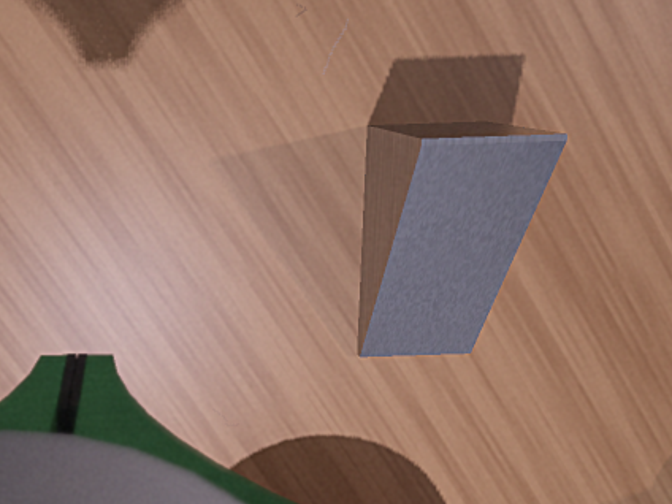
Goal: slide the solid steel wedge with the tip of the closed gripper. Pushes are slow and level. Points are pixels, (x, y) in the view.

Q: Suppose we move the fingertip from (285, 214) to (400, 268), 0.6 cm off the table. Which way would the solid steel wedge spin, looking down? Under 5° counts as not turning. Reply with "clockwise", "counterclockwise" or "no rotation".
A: counterclockwise
